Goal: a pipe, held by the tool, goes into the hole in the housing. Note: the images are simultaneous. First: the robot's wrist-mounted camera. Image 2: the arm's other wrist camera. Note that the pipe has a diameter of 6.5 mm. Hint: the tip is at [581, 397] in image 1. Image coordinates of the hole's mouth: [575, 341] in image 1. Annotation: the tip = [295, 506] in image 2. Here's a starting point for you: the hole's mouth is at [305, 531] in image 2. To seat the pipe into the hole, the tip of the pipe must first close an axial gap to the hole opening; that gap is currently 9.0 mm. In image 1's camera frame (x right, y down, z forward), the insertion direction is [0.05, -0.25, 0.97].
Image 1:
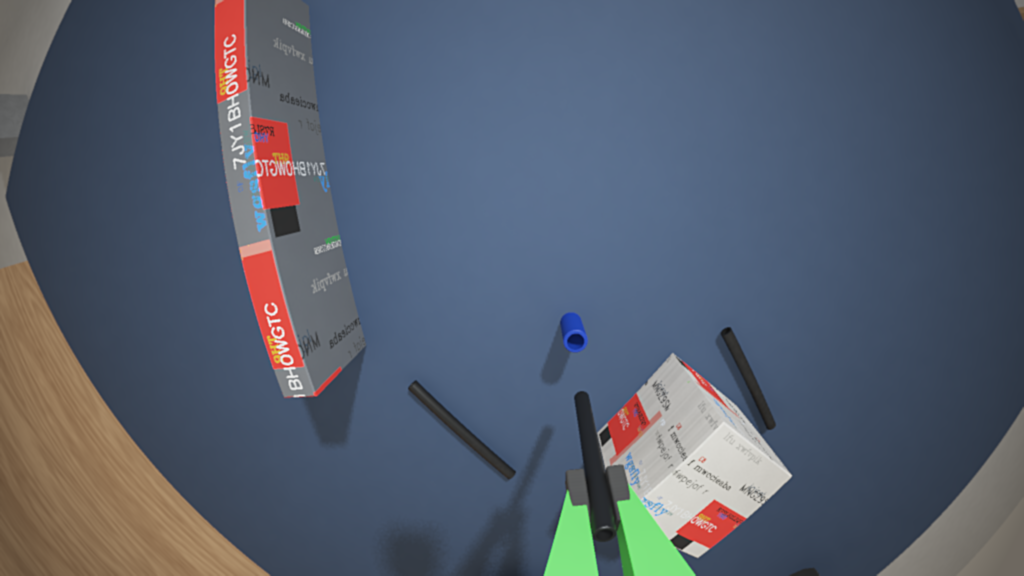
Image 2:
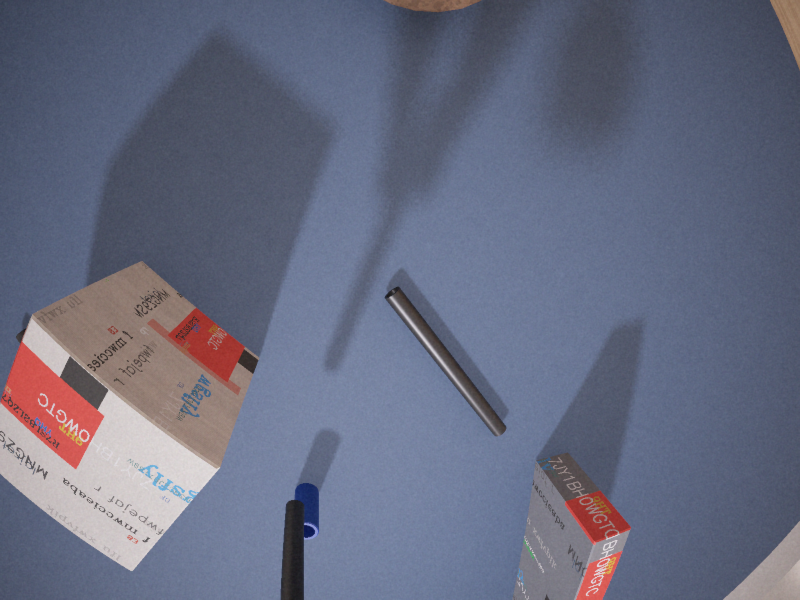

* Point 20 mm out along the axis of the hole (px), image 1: [580, 361]
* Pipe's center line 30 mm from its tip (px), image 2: [292, 573]
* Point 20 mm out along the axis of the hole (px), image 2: [304, 570]
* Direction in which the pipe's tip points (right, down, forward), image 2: [-0.17, -0.26, 0.95]
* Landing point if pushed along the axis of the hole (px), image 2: [296, 489]
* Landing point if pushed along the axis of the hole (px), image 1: [579, 387]
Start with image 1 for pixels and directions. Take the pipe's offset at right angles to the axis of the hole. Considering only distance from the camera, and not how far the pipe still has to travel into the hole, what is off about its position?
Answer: It is too far from the camera
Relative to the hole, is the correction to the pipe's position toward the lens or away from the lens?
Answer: Toward the lens
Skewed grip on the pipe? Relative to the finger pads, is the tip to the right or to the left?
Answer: Right
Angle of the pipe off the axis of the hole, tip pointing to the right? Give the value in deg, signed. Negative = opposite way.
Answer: 1
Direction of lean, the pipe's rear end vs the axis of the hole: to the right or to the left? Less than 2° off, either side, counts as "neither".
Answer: neither
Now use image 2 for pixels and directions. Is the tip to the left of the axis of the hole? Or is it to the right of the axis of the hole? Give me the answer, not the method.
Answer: Left
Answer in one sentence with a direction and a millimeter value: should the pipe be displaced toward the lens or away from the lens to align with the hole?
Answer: It should be displaced 21.8 mm away from the lens.
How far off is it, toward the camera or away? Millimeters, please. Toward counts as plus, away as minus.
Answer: +21.8 mm
